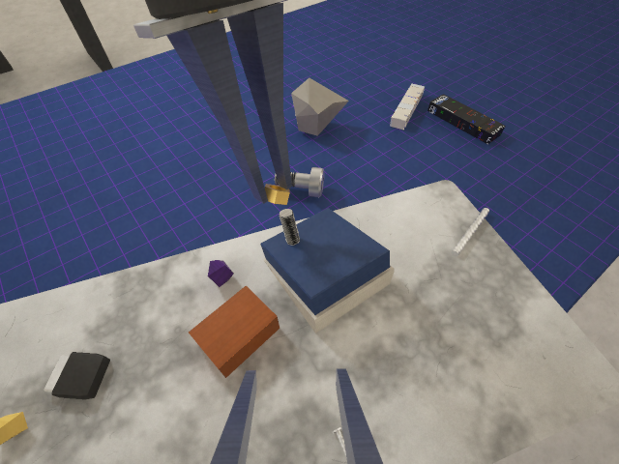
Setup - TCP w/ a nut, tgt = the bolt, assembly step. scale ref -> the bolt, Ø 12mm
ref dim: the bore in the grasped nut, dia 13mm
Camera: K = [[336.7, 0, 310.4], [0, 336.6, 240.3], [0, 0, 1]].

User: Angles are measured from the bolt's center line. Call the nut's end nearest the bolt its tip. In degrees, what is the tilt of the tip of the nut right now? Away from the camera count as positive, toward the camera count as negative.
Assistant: -16°
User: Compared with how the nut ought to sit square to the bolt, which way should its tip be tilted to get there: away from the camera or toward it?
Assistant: Away from the camera
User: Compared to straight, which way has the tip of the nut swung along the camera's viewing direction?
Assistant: Toward the camera
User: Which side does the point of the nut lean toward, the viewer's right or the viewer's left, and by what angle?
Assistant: The viewer's left, 28°
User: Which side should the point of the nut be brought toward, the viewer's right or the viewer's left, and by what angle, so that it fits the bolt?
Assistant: The viewer's right, 28°
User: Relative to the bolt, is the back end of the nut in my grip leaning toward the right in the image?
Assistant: Yes
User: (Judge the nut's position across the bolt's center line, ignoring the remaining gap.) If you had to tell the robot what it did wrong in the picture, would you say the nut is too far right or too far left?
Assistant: I'd say it's too far left.
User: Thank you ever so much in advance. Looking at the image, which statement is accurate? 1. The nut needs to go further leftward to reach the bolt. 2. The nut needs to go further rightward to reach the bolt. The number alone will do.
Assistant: 2
